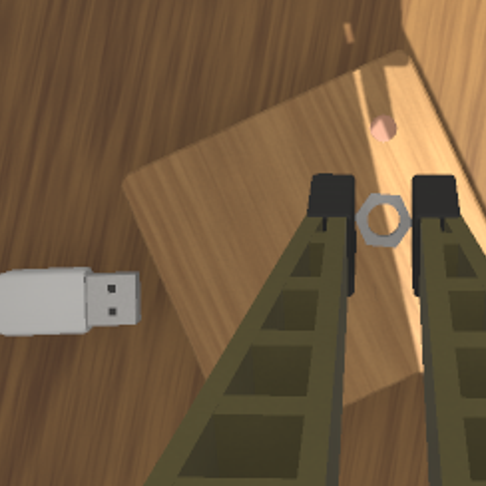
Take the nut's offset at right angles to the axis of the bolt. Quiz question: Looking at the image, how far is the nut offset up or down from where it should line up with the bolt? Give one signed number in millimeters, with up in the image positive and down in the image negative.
-17 mm
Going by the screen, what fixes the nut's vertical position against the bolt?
Bring it higher
